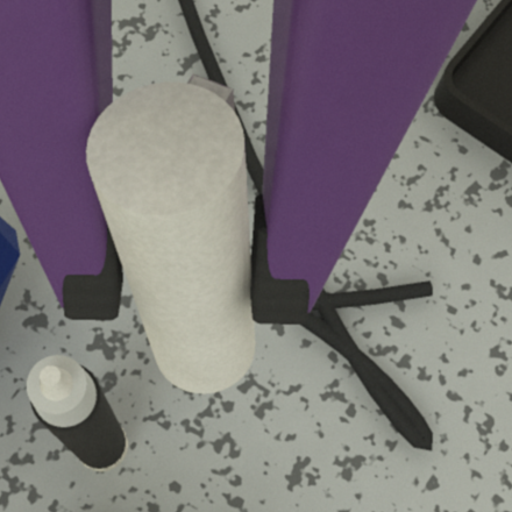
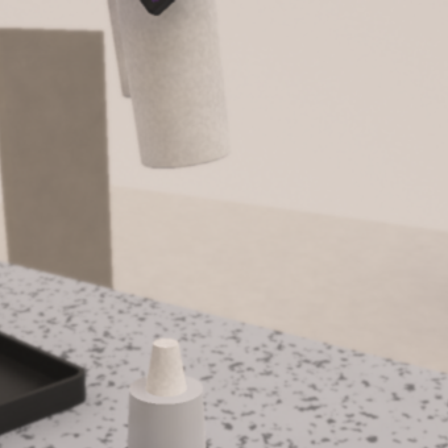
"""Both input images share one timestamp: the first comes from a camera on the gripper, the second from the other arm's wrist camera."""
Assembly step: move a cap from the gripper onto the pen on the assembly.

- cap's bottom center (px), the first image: (204, 346)
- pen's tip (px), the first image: (50, 375)
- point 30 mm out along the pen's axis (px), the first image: (20, 336)
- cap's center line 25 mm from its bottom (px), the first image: (191, 280)
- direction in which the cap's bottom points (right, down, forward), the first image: [0.09, 0.40, 0.91]
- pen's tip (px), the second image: (165, 342)
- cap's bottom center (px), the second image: (186, 157)
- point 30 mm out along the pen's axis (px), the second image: (164, 152)
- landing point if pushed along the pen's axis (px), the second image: (185, 289)
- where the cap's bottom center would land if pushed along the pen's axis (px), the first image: (203, 378)

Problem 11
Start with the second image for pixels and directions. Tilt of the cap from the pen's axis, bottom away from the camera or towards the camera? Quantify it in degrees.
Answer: 4° away

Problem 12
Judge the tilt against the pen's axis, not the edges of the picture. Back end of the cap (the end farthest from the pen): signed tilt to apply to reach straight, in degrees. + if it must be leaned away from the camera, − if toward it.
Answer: 4°

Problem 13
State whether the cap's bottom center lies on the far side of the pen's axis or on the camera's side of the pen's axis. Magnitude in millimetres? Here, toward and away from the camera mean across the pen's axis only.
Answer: 29.8 mm to the far side

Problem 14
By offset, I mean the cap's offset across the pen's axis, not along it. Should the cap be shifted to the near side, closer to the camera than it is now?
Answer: Yes

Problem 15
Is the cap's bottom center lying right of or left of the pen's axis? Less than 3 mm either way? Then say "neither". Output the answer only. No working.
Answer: right

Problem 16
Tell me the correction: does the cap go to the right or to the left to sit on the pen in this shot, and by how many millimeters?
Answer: To the left, 3.6 millimeters

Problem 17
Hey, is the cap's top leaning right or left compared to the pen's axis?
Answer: left

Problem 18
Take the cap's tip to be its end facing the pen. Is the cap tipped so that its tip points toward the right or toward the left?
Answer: Its tip points toward the right.
